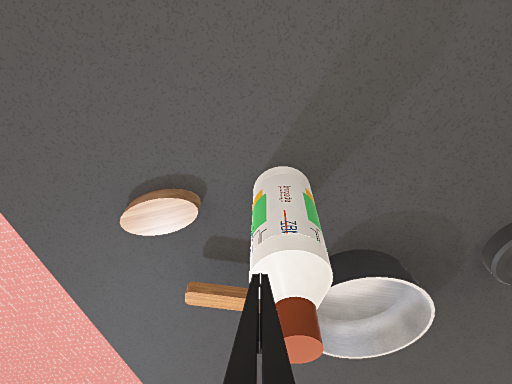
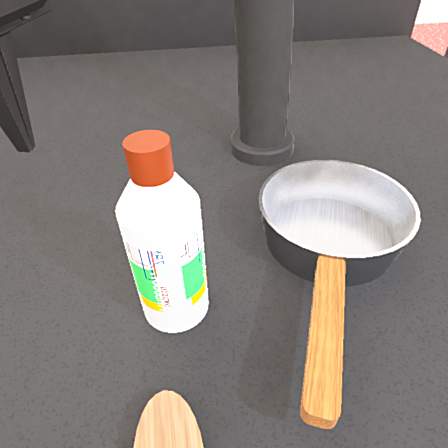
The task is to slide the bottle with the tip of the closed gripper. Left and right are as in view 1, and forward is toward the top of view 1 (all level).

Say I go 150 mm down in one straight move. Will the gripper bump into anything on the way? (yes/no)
no
